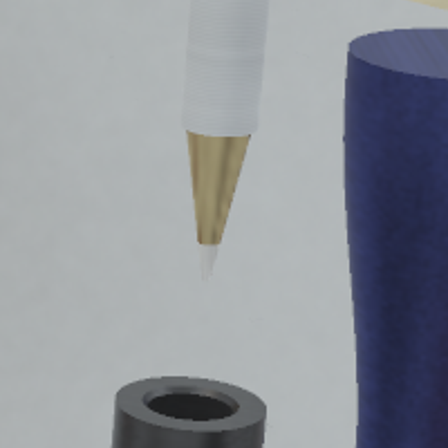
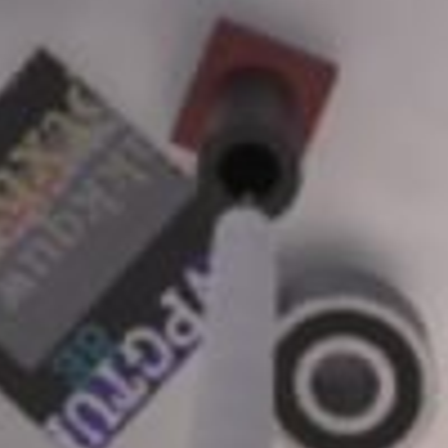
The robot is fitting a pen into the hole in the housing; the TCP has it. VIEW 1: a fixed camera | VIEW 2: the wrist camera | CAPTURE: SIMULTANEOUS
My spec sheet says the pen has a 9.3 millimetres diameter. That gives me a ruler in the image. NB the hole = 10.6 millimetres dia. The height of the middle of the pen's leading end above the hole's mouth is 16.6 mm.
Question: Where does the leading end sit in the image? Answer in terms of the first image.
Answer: (205, 279)
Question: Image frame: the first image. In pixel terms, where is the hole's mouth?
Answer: (190, 403)
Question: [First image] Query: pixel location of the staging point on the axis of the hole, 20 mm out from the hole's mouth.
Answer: (203, 253)
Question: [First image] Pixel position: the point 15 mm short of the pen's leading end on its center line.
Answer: (215, 164)
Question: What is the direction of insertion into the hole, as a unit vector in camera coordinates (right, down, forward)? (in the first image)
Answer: [0.00, 0.94, 0.34]
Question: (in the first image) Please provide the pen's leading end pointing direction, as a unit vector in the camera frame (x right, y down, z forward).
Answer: [0.00, 0.94, 0.34]
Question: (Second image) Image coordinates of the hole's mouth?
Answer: (248, 173)
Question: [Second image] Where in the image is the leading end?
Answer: (246, 198)
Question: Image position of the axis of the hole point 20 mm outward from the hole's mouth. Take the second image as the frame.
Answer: (246, 208)
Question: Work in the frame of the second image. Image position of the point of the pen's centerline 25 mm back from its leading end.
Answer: (243, 248)
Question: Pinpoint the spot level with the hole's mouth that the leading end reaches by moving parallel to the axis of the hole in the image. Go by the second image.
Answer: (248, 170)
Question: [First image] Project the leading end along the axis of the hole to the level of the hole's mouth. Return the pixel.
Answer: (195, 403)
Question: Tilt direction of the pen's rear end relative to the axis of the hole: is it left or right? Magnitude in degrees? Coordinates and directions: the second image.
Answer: 0°
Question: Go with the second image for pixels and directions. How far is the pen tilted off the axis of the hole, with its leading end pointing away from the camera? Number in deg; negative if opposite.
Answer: 0
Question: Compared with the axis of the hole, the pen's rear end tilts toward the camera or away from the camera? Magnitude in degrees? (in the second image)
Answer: 0°
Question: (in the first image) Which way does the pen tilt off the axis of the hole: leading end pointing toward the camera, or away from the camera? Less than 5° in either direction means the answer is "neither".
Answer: neither
